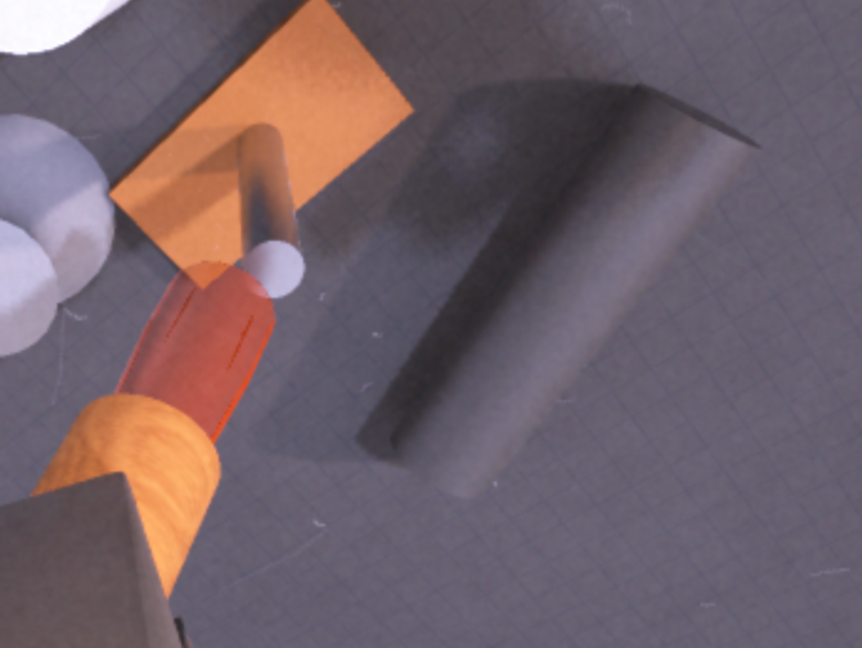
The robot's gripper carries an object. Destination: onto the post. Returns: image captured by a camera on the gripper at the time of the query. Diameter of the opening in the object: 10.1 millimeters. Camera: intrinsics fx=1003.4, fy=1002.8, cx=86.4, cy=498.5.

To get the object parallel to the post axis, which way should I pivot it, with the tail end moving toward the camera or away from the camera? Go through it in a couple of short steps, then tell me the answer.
Leading end at [220, 308]
30 mm back along its center line: [151, 441]
If it were straight, that would be at [220, 412]
The difference has a component of 32.5 px away from the camera
At about 6.65 px/mm, that's 32.5 / 6.65 = 4.9 mm
Its tail end leans asin(4.9 / 30) = 9° that way, so its leading end points toward the camera
=> toward

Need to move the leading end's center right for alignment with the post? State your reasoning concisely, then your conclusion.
Leading end at [220, 308], post at [273, 269]
Gap along the axis ≈ 8.6 mm
Pushed straight on, it lands at [220, 285]
Its miss has a component of 53.5 px left
Scale that way ≈ 6.54 px/mm
Offset = 53.5 / 6.54 = 8.2 mm
=> yes

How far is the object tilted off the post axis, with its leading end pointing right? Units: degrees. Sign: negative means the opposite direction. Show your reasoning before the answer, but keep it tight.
Leading end at [220, 308]
30 mm back along its center line: [151, 441]
If it were straight, that would be at [220, 412]
The difference has a component of 71.8 px left
At about 7.82 px/mm, that's 71.8 / 7.82 = 9.2 mm
Its tail end leans asin(9.2 / 30) = 18° that way, so its leading end points right
=> +18

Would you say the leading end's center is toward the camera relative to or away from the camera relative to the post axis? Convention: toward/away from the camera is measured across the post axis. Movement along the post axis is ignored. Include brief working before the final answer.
Leading end at [220, 308], post at [273, 269]
Gap along the axis ≈ 8.6 mm
Pushed straight on, it lands at [220, 285]
Its miss has a component of 10.6 px away from the camera
Scale that way ≈ 6.03 px/mm
Offset = 10.6 / 6.03 = 1.8 mm
=> away

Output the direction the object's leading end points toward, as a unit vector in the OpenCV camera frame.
[0.38, -0.70, 0.61]

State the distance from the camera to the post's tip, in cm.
16.1 cm

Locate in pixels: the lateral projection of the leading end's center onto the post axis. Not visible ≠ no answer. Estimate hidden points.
[275, 293]
